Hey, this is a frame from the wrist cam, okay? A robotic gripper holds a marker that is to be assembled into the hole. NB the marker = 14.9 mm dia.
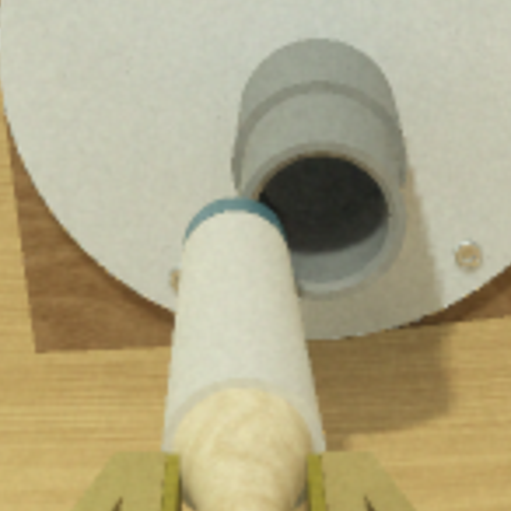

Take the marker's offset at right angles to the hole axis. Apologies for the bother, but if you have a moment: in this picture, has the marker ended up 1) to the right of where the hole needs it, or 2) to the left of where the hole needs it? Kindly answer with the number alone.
2

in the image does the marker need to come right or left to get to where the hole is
right

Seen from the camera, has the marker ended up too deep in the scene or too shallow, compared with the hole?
Too deep

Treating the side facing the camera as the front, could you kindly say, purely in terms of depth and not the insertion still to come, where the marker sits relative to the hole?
Behind it

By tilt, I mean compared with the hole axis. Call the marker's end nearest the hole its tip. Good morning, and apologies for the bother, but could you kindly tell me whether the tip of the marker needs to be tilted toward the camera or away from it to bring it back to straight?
Toward

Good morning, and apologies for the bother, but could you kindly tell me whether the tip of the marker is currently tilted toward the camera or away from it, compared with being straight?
Away

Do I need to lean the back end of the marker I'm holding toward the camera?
No.

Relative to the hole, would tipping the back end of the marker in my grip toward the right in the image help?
No

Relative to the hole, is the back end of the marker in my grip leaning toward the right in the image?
Yes

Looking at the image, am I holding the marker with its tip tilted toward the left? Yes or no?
Yes
